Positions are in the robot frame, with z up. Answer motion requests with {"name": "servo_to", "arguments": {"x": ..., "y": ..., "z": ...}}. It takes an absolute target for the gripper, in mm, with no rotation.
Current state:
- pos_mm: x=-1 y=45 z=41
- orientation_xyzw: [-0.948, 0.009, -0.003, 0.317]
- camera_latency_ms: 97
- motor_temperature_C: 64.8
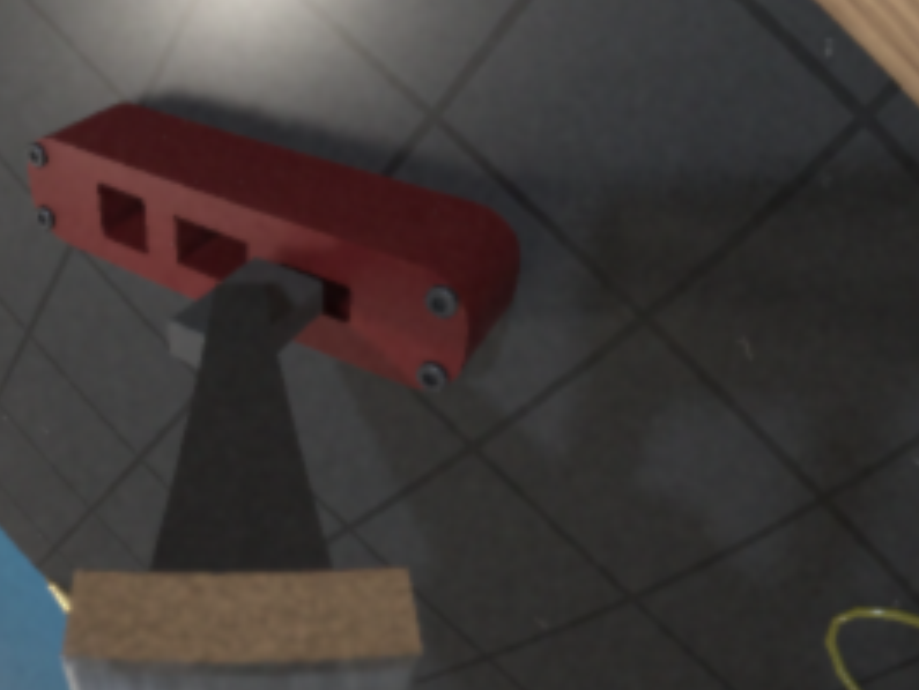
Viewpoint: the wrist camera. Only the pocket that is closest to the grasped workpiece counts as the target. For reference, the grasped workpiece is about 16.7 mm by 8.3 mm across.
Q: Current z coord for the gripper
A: 41 mm

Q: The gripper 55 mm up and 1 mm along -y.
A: {"name": "servo_to", "arguments": {"x": -1, "y": 44, "z": 96}}
